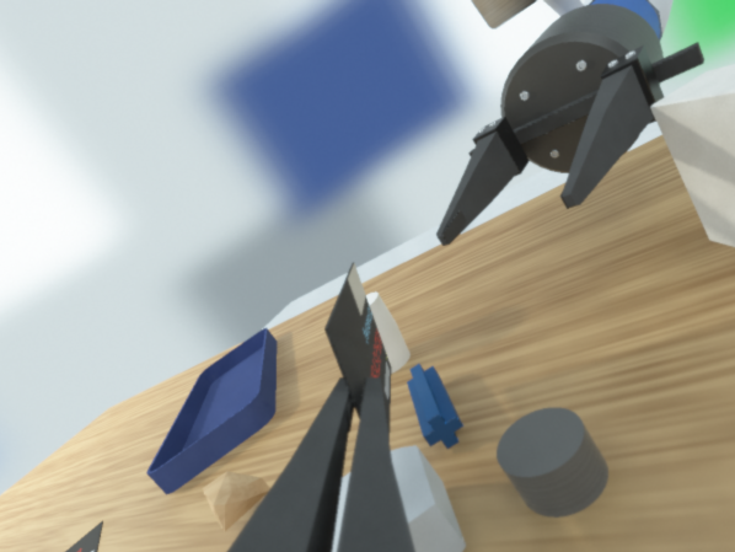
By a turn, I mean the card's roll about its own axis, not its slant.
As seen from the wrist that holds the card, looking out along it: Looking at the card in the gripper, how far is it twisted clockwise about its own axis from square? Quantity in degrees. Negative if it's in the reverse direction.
-18.0
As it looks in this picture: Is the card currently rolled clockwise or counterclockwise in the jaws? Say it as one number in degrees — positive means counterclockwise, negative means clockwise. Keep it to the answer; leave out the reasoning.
18.0
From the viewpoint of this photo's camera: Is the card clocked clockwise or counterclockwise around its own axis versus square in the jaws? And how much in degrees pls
18.0 deg counterclockwise
